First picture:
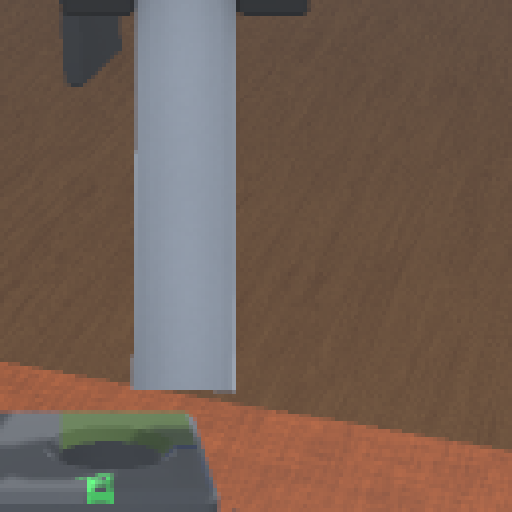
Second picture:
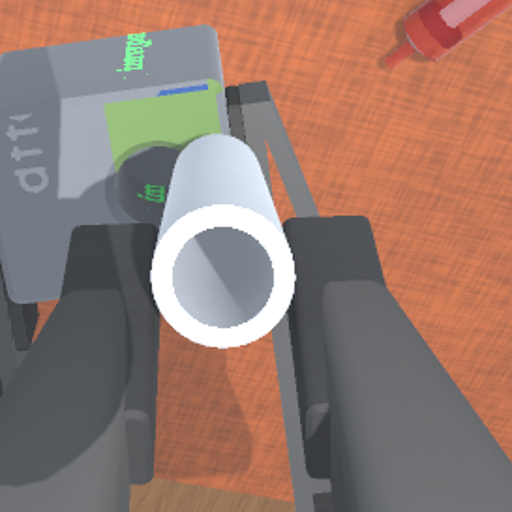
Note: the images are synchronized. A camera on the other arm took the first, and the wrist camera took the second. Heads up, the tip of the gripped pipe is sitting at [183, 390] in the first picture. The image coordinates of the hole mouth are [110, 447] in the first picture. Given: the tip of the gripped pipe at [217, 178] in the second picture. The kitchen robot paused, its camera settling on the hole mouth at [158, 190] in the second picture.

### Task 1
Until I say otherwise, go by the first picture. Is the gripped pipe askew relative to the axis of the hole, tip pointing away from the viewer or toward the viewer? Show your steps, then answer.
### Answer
If it were straight, the gripped pipe would be seen about 74° from end-on
It's seen about 90° from end-on
Its rear end leans 90 - 74 = 16° away from the viewer, so its tip points toward the viewer
Answer: Toward
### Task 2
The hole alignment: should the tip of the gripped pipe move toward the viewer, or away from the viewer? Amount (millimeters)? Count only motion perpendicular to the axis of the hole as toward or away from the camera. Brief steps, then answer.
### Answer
The first picture: tip at [183, 390], hole at [110, 447]
The second picture: tip at [217, 178], hole at [158, 190]
Let g be the gap along the axis, d the offset away from the first picture's camera, and s the offset to the right in the first picture
s ≈ 8.9 mm
In the first picture it looks 7.1 mm out along the axis: 0.95 g + 0.32 d - 0.01 s = 7.1
In the second picture it looks -2.1 mm out along the axis: 0.42 g - 0.9 d - 0.1 s = -2.1
Solving: g = 6.1 mm, d = 4.2 mm
Answer: Toward, 4.2 mm
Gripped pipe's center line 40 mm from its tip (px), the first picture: [185, 70]
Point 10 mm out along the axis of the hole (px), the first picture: [111, 367]
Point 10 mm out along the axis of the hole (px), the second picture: [157, 220]
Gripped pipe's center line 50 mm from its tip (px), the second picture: [221, 242]
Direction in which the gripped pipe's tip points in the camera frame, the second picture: [0.01, -0.04, 1.00]
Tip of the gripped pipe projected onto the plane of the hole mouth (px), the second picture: [215, 161]
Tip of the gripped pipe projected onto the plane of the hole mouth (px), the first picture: [182, 437]
